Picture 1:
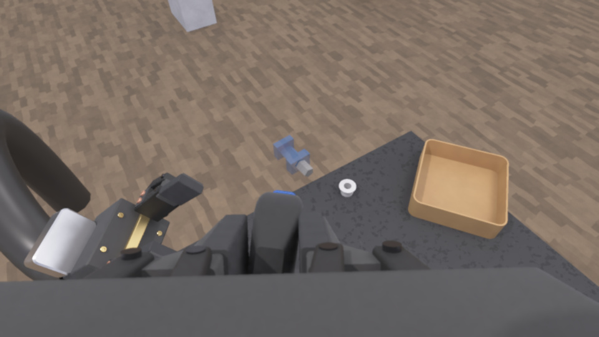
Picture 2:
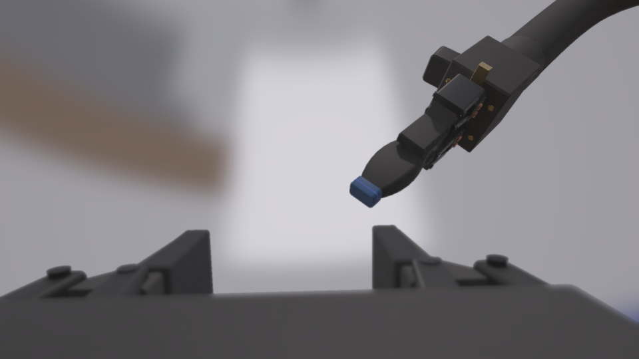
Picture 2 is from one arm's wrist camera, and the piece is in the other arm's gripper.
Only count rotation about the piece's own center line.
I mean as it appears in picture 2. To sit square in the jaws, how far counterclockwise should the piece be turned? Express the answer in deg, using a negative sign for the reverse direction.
-9
